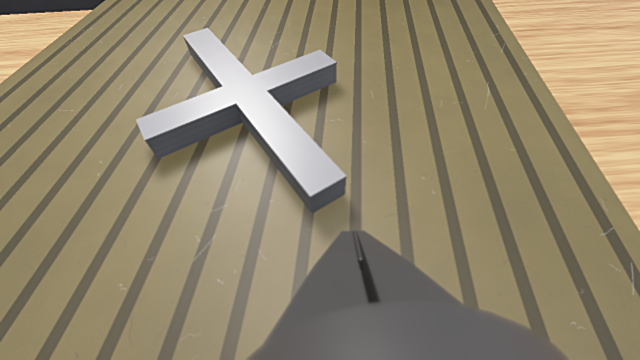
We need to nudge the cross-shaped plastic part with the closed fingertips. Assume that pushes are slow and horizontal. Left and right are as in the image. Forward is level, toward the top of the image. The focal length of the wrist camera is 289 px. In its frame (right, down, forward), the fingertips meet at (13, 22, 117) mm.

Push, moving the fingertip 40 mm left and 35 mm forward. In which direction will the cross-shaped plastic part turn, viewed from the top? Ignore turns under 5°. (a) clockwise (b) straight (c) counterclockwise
a

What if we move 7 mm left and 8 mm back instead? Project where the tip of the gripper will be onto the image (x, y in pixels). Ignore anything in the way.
(335, 253)

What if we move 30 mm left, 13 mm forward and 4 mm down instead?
(282, 212)

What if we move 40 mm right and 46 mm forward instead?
(427, 149)
